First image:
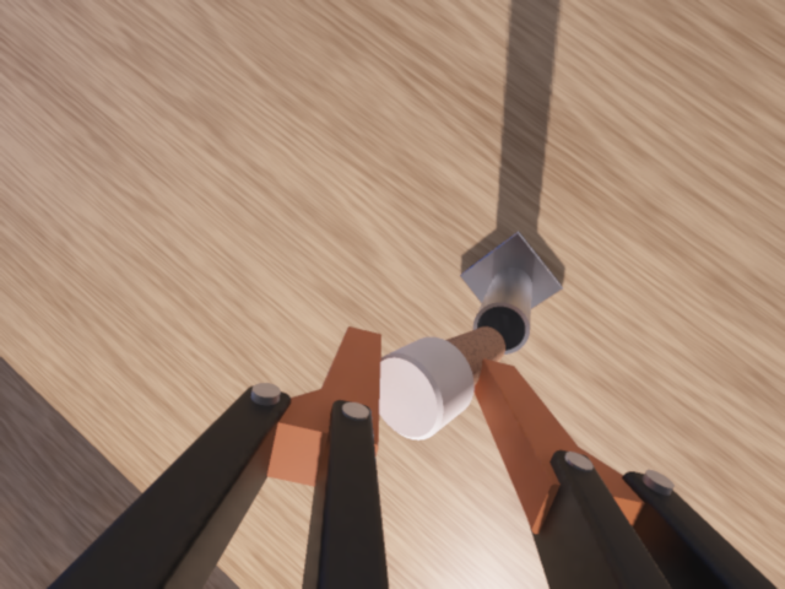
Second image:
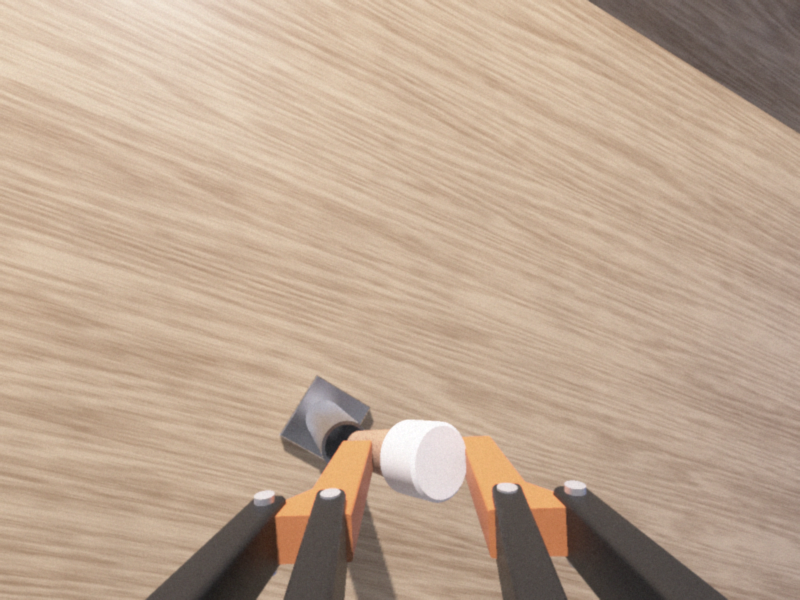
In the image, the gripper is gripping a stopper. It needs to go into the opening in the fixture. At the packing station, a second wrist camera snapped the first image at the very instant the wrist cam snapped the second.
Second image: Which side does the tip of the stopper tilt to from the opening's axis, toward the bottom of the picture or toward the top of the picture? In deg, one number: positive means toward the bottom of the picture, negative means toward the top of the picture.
6

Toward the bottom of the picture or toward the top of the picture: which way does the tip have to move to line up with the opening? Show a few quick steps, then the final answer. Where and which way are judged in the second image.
Tip at (359, 448), opening at (346, 445)
Gap along the axis ≈ 14.4 mm
Pushed straight in, it lands at (352, 440)
Its miss has a component of 5.3 px toward the top of the picture
Scale that way ≈ 2.52 px/mm
Offset = 5.3 / 2.52 = 2.1 mm
Answer: down
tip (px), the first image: (487, 345)
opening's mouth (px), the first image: (500, 328)
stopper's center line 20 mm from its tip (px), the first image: (456, 364)
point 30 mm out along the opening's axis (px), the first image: (492, 361)
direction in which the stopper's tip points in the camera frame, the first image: [0.64, -0.20, 0.74]
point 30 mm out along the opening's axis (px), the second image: (361, 465)
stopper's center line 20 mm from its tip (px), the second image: (390, 453)
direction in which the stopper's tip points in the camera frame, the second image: [-0.60, 0.18, 0.78]
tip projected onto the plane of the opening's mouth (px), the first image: (491, 331)
